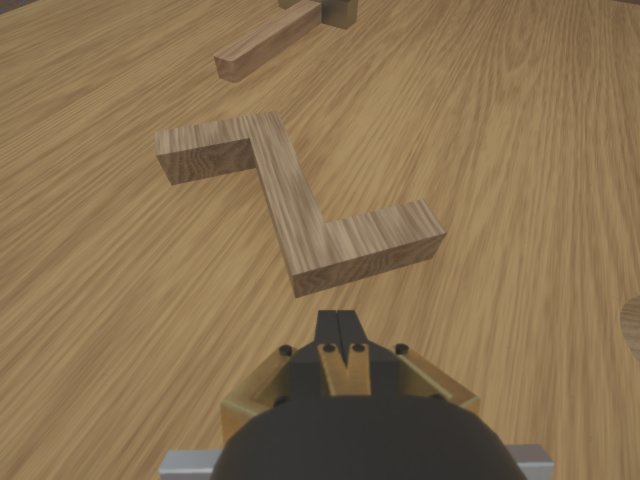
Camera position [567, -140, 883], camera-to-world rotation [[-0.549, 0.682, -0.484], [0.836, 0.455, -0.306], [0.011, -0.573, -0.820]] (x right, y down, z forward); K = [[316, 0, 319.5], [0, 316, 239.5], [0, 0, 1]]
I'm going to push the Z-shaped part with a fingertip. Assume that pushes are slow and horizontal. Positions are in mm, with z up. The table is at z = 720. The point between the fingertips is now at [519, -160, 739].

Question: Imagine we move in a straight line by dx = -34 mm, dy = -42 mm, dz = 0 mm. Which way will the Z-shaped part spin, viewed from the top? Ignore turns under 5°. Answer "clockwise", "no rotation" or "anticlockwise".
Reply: no rotation

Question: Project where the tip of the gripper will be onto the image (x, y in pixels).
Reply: [304, 237]
